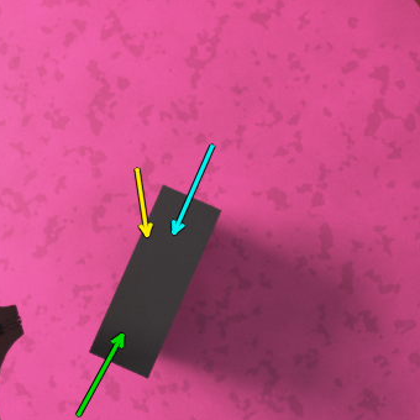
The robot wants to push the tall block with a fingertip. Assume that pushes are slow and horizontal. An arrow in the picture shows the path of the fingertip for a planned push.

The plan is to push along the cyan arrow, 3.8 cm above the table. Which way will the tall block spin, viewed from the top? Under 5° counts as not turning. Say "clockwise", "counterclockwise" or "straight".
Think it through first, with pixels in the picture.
The push goes from [212, 146] to [174, 232].
In the picture, it goes mostly down.
The center of mass is at [154, 277].
The push's line passes through the center of mass.
Pushing down, through the center of mass, slides it with almost no turn.
Answer: straight
